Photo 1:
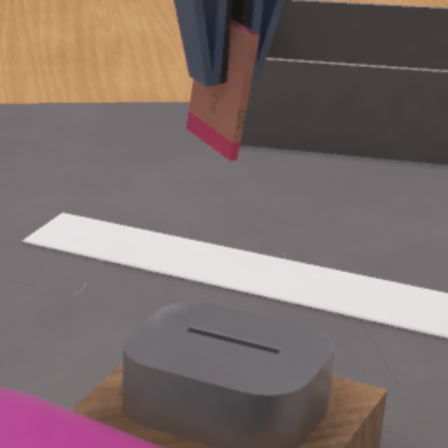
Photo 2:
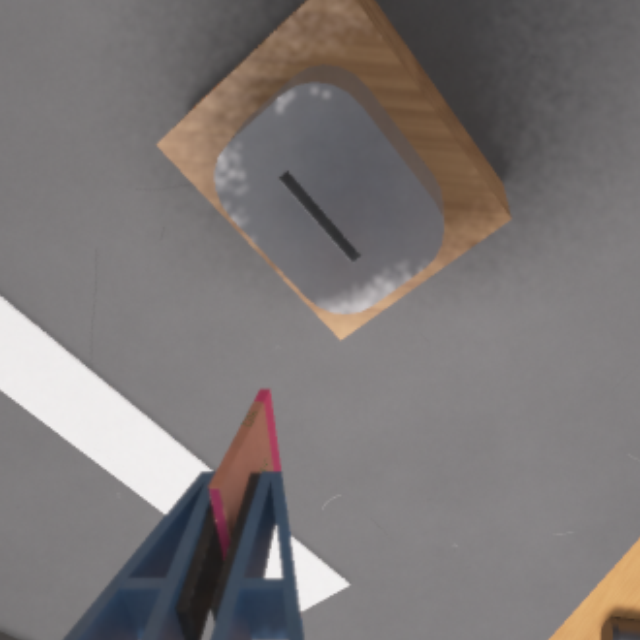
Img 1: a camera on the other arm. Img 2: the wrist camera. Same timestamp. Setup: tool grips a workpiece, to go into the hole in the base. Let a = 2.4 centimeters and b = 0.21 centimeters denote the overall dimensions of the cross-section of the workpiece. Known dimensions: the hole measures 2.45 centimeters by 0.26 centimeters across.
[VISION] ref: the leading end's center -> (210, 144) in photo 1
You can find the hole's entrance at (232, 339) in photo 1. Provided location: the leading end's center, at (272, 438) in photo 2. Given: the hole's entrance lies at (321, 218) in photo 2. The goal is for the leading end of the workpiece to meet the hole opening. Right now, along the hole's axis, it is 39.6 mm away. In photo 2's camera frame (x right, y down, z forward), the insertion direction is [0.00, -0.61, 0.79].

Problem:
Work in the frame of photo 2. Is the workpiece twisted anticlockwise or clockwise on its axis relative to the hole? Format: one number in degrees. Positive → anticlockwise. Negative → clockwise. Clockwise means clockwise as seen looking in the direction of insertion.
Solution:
-37

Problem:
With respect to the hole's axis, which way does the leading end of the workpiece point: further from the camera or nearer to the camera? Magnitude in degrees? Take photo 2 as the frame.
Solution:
0°

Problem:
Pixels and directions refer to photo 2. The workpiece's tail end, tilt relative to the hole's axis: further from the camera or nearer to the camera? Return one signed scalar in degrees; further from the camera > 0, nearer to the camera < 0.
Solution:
0

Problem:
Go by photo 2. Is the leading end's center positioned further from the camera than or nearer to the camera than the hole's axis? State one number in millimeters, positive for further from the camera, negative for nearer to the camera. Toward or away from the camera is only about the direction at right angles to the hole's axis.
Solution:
32.8

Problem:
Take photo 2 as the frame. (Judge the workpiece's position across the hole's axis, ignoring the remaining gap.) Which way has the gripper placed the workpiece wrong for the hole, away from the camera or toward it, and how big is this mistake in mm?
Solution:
Away from the camera, 32.8 mm.

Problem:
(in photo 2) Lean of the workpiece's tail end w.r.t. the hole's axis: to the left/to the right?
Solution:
Left

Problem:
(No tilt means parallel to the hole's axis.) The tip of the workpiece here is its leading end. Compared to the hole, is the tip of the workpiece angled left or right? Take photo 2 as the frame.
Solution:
Right.

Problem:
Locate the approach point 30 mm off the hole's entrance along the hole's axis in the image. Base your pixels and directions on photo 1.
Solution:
(240, 229)

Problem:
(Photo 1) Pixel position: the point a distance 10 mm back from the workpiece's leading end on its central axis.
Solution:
(216, 107)

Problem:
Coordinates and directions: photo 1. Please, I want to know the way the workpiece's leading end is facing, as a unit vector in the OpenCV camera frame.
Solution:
[-0.04, 0.86, 0.52]

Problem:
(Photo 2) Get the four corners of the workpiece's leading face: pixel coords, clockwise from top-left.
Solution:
(260, 388), (270, 388), (283, 483), (274, 483)

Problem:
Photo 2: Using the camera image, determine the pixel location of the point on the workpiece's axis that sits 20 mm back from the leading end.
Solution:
(244, 498)

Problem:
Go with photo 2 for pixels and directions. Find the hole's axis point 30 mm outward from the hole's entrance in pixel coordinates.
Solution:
(303, 275)

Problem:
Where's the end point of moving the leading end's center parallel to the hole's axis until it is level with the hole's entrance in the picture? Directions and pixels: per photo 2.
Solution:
(298, 343)

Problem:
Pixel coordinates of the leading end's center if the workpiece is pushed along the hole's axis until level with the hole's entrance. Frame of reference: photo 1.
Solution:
(202, 282)
